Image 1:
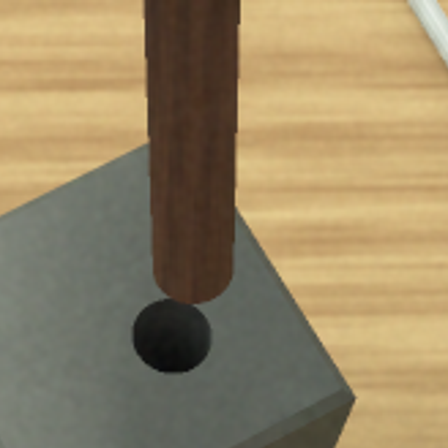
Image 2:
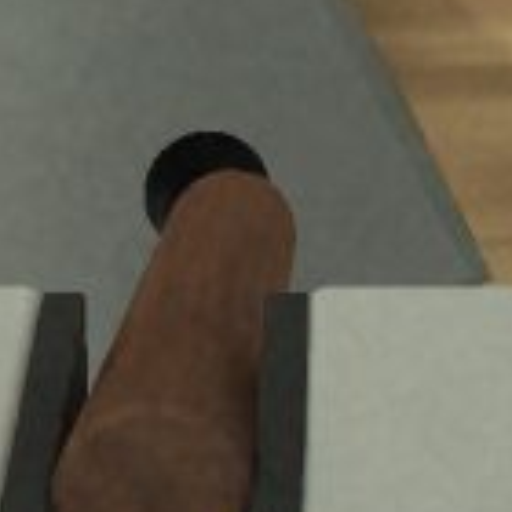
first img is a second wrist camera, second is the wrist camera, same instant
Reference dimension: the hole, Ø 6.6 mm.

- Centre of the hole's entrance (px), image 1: x=172, y=336
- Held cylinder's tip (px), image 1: x=193, y=271
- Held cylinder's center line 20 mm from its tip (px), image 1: x=192, y=119
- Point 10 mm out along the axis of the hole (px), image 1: x=183, y=284
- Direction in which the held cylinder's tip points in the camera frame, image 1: [0.01, 0.32, 0.95]
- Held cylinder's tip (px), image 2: x=231, y=233
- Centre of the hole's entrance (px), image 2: x=207, y=193
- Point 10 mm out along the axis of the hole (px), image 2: x=216, y=243
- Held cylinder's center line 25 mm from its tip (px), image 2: x=205, y=322
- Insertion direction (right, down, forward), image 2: [-0.09, -0.09, 0.99]
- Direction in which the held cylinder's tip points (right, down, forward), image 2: [0.00, 0.03, 1.00]
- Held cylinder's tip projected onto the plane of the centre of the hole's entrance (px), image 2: x=221, y=179
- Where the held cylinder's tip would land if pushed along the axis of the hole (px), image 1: x=180, y=328
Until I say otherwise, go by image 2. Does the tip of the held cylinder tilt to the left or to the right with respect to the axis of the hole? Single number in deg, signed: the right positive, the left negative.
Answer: 5
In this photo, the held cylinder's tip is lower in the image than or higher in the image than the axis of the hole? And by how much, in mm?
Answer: 0.7 mm higher
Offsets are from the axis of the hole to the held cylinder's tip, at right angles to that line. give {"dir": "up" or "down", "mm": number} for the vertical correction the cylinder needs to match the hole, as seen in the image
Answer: {"dir": "down", "mm": 0.7}
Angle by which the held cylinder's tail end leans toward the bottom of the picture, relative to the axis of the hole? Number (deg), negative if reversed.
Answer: -7
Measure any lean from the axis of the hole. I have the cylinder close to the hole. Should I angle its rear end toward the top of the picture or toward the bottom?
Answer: Bottom
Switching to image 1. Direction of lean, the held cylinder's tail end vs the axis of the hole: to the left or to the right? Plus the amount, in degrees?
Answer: 7° left
